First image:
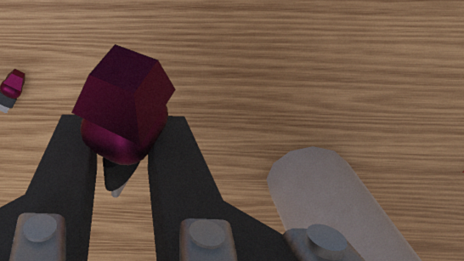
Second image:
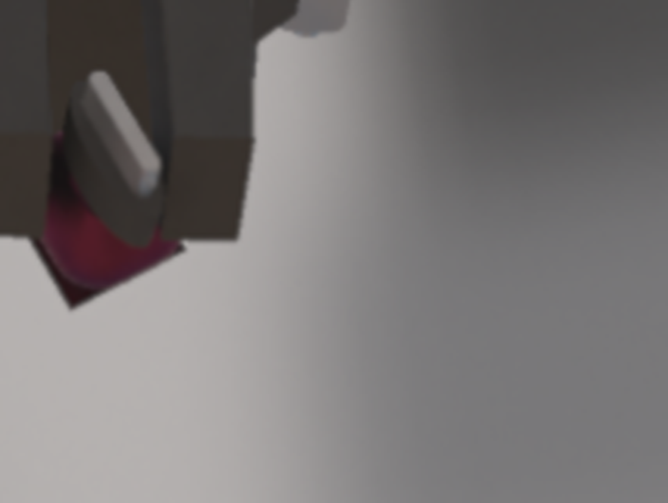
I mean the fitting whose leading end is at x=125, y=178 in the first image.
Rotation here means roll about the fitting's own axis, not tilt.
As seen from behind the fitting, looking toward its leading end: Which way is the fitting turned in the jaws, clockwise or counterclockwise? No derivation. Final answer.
Clockwise
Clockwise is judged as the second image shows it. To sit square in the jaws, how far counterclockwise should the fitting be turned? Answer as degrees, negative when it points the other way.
-29
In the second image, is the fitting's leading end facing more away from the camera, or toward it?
Toward
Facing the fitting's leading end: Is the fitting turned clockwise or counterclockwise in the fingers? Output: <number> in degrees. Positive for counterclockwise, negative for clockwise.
29
